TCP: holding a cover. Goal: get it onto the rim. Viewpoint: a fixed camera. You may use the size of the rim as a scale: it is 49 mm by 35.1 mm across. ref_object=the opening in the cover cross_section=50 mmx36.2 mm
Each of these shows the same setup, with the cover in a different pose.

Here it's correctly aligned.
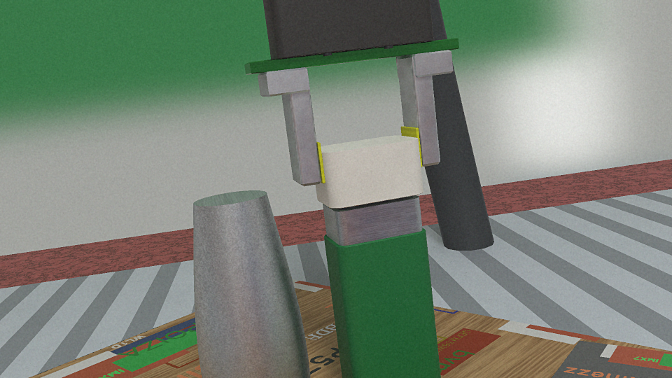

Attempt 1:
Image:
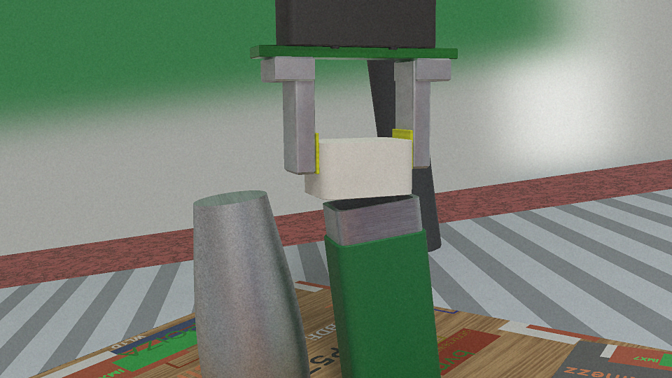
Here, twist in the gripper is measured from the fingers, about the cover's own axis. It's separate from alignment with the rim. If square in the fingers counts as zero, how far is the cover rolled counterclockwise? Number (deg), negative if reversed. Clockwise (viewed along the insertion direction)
0
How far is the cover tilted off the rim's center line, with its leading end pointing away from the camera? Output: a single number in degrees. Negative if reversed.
-2
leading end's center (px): (357, 192)
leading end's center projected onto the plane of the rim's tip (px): (358, 200)
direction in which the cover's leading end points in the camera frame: [0.01, 0.99, 0.13]

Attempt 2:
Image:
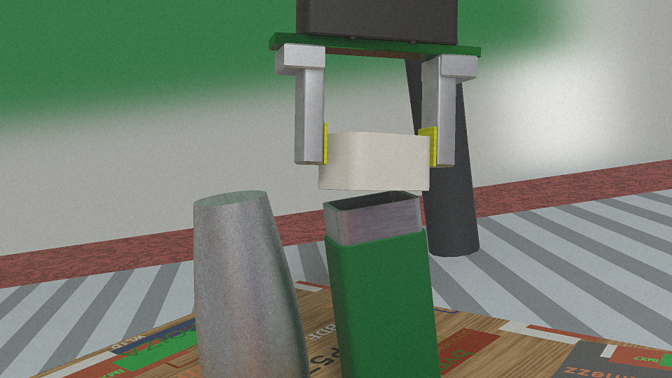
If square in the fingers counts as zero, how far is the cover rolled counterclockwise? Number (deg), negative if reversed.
20
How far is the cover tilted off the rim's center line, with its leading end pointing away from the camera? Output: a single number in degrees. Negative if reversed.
-9
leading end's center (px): (373, 189)
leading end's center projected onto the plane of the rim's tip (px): (375, 201)
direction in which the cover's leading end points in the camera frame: [-0.02, 1.00, 0.02]

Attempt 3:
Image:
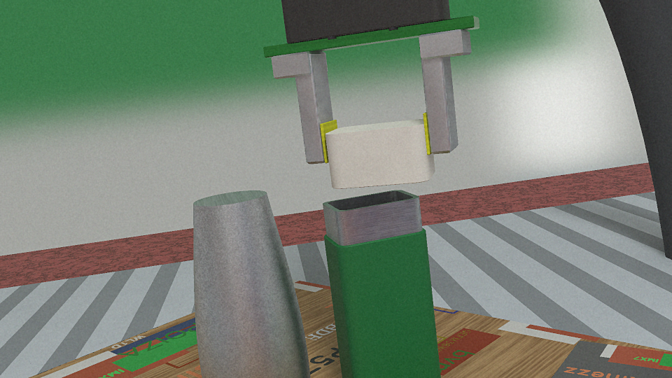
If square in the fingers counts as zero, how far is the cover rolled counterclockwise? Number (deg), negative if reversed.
5
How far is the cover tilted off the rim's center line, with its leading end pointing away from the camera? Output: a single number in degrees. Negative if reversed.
0
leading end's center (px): (384, 179)
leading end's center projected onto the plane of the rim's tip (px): (386, 198)
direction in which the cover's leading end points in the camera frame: [0.12, 0.98, 0.17]
